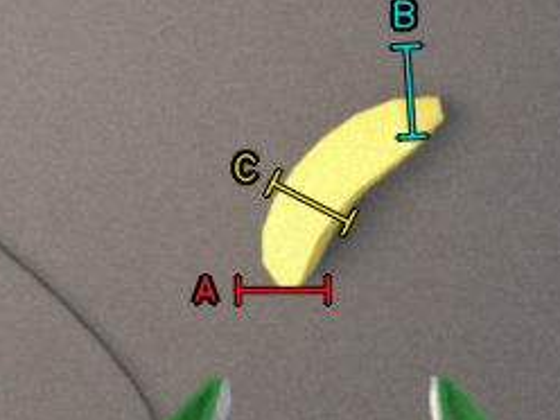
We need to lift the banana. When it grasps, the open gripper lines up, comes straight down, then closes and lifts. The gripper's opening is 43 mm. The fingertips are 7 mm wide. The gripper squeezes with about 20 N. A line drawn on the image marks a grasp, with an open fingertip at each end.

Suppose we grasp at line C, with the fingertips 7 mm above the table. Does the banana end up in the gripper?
Yes.
